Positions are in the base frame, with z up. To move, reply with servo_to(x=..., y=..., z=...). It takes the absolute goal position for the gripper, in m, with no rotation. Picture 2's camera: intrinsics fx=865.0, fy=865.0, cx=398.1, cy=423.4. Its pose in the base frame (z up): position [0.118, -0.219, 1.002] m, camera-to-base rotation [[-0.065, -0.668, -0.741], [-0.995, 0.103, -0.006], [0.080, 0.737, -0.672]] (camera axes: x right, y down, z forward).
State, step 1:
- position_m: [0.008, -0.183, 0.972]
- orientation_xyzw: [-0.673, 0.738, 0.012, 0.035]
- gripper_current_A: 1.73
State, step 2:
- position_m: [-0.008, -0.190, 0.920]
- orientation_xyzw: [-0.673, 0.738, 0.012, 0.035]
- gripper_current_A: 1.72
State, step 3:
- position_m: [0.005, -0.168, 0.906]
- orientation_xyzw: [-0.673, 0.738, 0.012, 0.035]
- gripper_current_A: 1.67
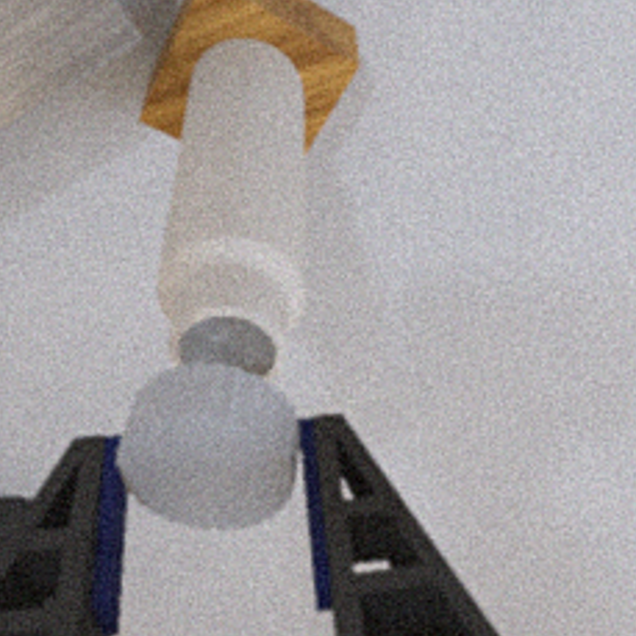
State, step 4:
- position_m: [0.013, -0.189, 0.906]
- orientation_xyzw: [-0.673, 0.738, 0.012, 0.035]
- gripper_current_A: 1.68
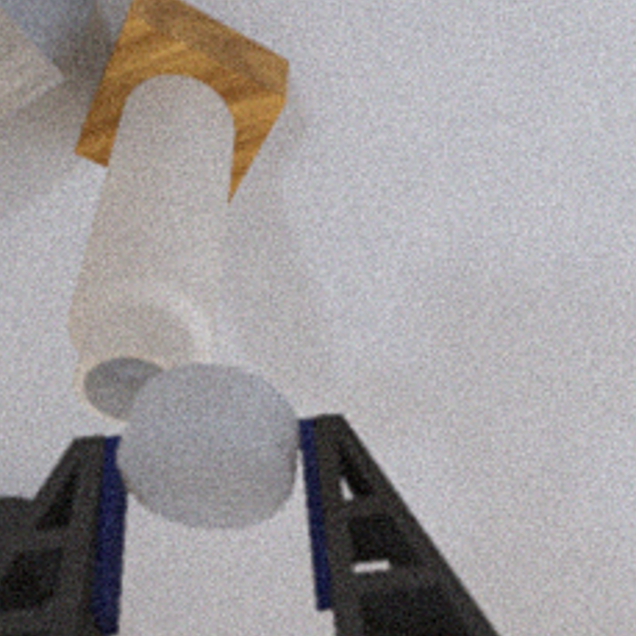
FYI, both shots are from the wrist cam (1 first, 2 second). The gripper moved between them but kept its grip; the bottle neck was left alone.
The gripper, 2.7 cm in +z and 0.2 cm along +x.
servo_to(x=0.015, y=-0.189, z=0.933)
